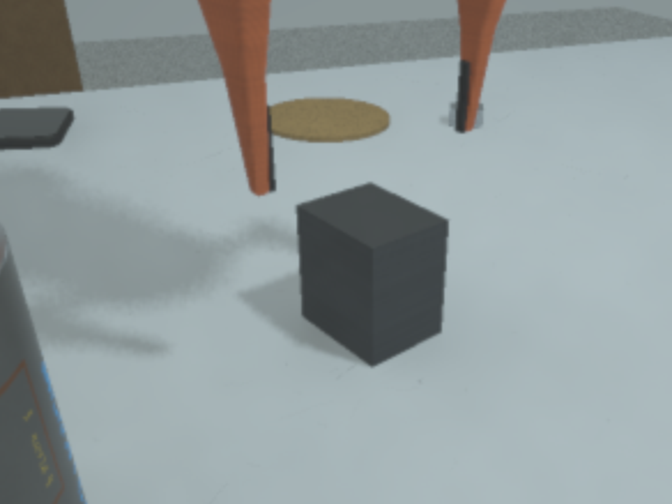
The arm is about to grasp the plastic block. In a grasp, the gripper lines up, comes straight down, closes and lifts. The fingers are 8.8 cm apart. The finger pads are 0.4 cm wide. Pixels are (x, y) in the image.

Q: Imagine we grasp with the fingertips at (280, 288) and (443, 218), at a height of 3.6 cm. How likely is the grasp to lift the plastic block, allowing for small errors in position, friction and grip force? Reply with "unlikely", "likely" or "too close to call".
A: likely
